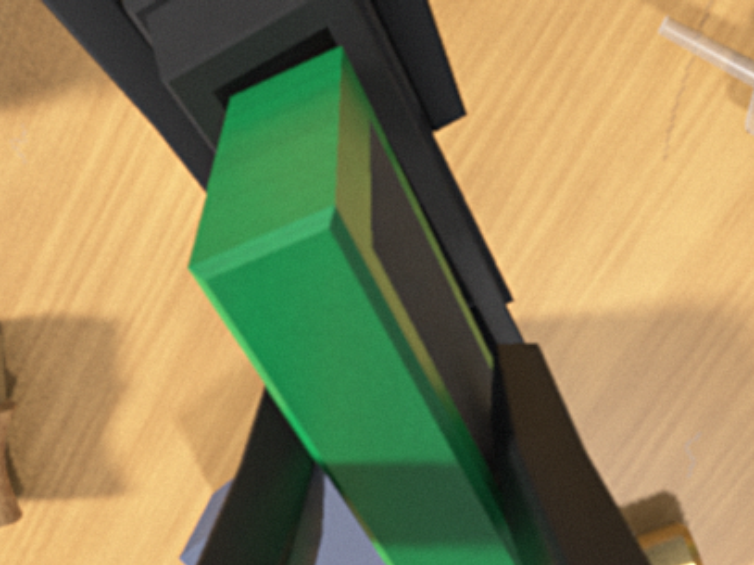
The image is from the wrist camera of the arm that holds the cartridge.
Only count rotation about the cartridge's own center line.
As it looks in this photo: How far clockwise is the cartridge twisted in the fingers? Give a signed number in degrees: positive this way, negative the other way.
-22.7
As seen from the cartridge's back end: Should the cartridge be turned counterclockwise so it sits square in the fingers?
No
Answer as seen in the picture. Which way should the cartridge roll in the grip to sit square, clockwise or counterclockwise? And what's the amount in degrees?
22.7° clockwise
